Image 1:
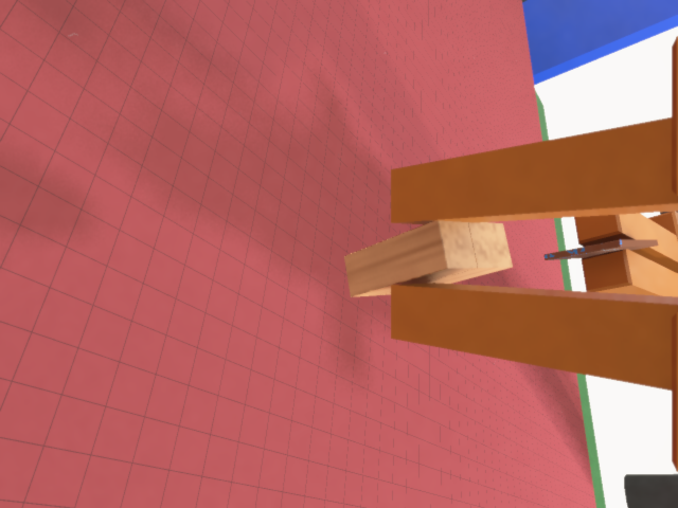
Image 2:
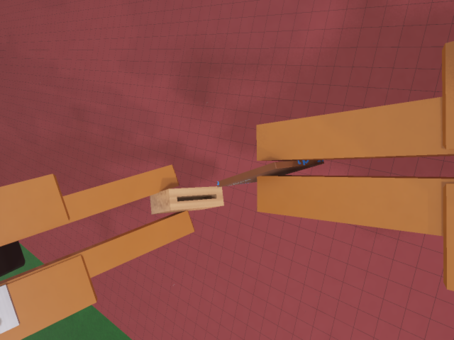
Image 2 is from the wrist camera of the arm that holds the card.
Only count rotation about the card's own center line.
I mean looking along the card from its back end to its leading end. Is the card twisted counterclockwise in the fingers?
Yes
